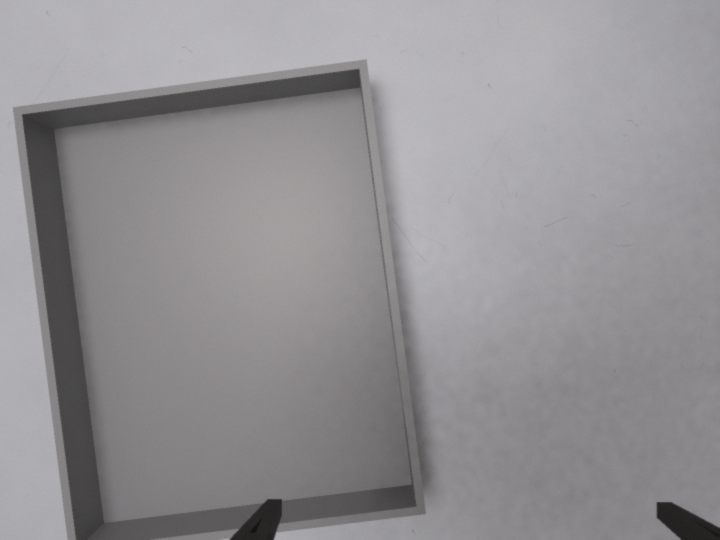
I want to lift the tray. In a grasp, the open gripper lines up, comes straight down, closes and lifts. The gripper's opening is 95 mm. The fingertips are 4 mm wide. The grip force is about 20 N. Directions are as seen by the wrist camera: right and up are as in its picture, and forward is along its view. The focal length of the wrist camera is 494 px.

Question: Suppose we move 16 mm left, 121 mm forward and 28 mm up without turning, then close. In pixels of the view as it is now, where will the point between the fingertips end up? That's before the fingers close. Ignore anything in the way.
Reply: (383, 334)

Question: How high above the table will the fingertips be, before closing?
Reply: 17 mm

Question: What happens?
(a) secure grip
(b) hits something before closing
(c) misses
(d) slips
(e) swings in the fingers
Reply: a

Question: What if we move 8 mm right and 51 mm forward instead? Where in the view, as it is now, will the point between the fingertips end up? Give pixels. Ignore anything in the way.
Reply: (459, 439)

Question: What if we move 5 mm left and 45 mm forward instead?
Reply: (426, 443)

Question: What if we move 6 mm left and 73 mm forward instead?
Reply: (414, 420)

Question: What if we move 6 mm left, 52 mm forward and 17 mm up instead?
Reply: (420, 390)
